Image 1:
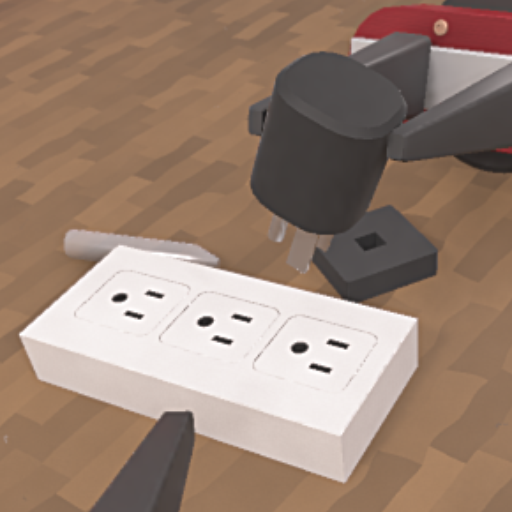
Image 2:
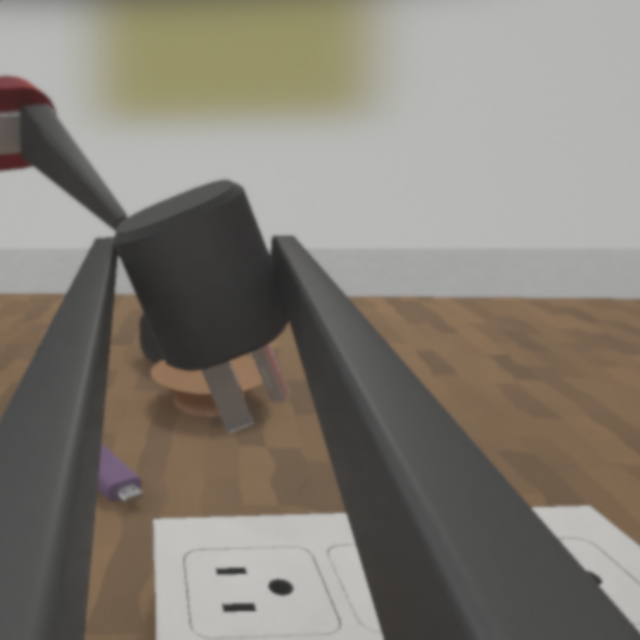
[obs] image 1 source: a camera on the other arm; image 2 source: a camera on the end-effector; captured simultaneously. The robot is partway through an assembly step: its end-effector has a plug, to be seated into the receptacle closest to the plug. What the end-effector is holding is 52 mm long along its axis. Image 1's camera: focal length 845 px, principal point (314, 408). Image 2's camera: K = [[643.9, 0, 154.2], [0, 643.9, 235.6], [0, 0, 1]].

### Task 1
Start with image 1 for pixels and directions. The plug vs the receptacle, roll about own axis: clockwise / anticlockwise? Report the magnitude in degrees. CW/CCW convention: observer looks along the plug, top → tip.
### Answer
1° clockwise

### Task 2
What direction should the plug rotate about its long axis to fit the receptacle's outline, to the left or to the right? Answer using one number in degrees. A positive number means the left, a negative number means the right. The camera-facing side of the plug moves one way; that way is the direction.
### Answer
-1

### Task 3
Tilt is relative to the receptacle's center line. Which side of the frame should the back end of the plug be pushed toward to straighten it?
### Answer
Left

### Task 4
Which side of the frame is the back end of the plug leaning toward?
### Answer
Right

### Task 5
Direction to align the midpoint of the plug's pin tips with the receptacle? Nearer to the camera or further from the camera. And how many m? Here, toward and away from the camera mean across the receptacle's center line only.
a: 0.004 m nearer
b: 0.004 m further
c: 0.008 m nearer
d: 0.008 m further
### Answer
b

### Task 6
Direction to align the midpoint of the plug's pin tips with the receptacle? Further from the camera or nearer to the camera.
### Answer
Further

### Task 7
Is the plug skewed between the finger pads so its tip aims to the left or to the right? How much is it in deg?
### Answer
22° left

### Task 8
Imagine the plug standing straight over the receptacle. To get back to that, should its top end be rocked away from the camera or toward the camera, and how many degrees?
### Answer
Away from the camera, 10 degrees.

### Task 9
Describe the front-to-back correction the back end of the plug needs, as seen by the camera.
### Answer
Leaning away from the camera
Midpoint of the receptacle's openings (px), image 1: (315, 352)
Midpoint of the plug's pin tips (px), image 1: (292, 247)
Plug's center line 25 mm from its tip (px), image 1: (314, 178)
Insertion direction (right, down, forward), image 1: [0.09, 0.71, 0.70]
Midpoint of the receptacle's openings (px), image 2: (256, 587)
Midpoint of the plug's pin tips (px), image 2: (257, 406)
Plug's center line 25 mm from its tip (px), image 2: (218, 313)
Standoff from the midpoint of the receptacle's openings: 0.043 m
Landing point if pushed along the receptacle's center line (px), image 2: (256, 574)
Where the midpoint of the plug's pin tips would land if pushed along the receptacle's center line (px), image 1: (306, 360)

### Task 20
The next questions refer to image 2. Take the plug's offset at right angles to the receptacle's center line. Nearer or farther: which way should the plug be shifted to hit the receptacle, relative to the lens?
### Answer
Nearer

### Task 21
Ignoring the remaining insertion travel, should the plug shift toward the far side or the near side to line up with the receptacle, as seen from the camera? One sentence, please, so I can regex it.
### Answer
It should shift toward the near side.

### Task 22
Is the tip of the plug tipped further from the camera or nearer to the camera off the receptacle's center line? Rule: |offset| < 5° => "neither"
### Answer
Further
